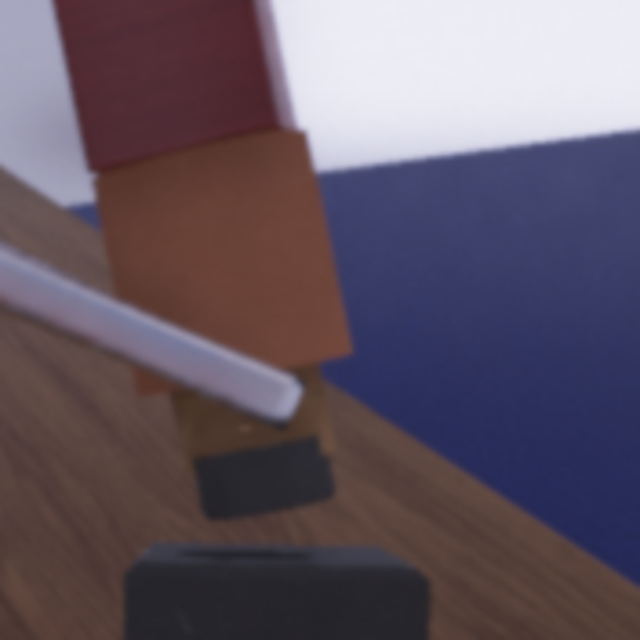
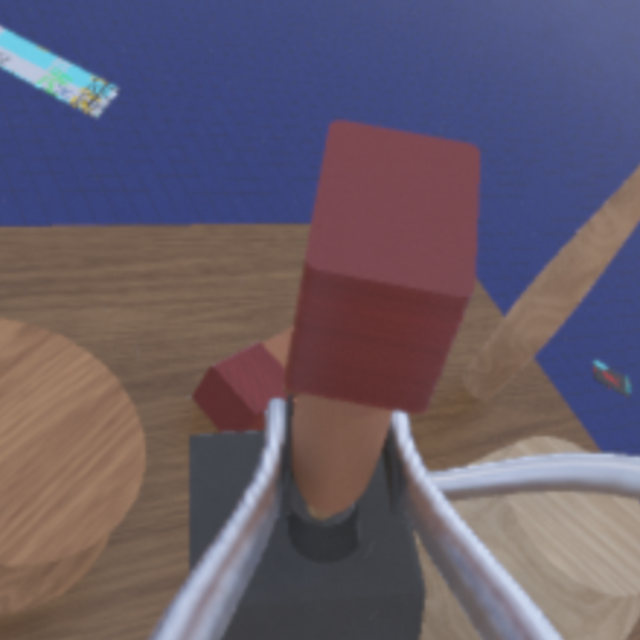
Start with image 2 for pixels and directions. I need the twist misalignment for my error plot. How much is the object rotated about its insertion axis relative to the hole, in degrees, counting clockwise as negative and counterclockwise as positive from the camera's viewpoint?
-13°
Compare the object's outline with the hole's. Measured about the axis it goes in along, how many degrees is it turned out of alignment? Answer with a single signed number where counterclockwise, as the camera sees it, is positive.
-13 degrees
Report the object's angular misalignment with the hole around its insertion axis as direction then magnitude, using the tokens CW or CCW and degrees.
CW 13
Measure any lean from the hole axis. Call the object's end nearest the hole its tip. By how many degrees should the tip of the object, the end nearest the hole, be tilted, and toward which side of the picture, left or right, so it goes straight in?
6° to the right
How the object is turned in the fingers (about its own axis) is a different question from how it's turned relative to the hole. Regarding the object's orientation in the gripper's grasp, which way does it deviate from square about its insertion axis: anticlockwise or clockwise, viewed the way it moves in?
Clockwise
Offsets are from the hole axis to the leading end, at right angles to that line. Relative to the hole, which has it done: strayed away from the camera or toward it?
away
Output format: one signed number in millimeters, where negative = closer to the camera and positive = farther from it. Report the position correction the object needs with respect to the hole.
-3.6
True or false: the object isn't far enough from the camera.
False
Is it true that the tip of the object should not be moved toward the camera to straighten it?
No
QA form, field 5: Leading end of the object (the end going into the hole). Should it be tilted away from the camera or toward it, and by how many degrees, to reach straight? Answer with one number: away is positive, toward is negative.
-12°
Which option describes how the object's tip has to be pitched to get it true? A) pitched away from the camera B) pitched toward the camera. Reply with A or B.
B
